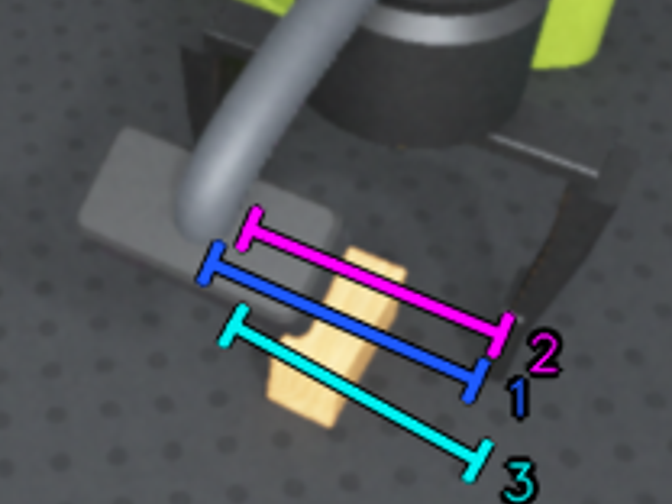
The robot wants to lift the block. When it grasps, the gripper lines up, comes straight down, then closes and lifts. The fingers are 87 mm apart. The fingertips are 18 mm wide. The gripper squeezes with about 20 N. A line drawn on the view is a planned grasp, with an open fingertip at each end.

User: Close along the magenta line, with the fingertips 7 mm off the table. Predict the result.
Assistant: It's held firmly, and lifts cleanly.
